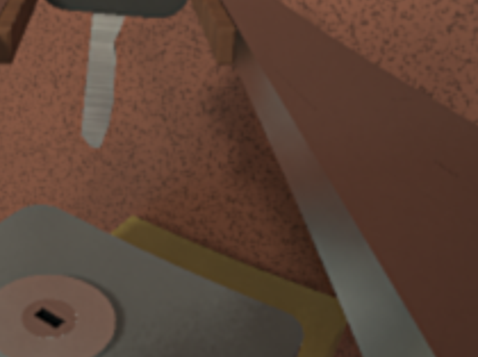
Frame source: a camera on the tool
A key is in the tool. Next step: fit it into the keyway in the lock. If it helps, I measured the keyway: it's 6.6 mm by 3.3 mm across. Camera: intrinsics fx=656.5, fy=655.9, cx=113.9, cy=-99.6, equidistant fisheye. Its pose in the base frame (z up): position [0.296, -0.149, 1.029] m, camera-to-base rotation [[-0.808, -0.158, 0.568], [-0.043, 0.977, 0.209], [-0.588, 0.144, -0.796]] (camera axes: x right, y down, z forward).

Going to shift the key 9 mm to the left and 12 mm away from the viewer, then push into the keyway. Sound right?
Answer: No. That move goes the wrong way. Swing the key's rear end 3° to the left and 7° away from the viewer, pivoting on its leading end. Turn it 36° clockwise, as seen from its rear end. Move the key 9 mm to the left and 12 mm toward the viewer. Then slide it straight in.
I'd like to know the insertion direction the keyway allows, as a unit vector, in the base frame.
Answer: [0.00, 1.00, 0.00]
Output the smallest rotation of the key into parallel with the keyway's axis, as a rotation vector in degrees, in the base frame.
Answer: [3, 0, 6]
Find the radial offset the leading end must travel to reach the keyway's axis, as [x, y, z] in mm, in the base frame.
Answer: [-0.1, 0.0, 14.8]
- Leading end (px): (95, 143)
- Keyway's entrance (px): (49, 318)
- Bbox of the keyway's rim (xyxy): [32, 307, 65, 329]
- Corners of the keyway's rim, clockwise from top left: (32, 315), (42, 307), (65, 321), (56, 329)
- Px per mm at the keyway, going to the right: 4.6
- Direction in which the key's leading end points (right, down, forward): [-0.10, 0.94, 0.32]
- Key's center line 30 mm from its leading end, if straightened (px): (101, 5)
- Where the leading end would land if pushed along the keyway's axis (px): (90, 283)
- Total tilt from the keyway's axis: 7°
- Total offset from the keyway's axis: 15 mm
